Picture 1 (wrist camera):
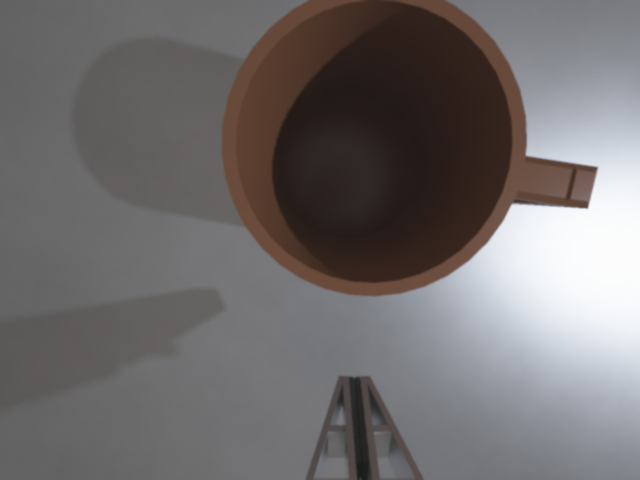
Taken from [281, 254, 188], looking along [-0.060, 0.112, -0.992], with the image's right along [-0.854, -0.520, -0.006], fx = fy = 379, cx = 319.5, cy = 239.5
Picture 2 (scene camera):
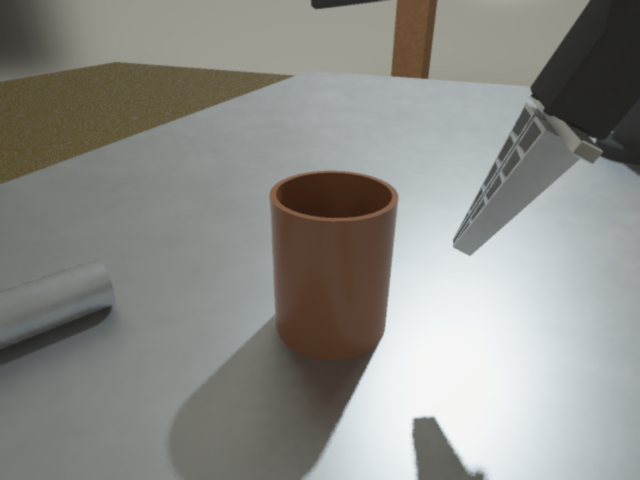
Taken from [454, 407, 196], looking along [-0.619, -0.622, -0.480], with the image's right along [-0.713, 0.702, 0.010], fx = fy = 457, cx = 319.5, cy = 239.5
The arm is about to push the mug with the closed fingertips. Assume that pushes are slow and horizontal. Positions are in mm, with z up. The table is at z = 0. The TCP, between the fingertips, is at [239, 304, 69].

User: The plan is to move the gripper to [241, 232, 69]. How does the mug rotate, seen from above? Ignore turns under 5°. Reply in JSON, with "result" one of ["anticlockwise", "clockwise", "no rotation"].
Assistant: {"result": "anticlockwise"}

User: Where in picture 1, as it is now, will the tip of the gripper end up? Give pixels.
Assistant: [471, 197]

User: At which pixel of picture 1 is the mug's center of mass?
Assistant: [371, 166]

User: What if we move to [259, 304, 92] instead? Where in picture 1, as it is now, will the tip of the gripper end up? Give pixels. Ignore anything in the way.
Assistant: [294, 394]

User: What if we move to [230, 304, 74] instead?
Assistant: [377, 407]

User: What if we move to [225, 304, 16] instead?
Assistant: [368, 343]

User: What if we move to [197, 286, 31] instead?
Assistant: [449, 355]

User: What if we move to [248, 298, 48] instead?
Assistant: [336, 336]

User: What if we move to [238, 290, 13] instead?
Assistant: [359, 304]

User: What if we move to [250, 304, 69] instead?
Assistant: [324, 370]

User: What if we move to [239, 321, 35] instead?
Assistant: [324, 379]
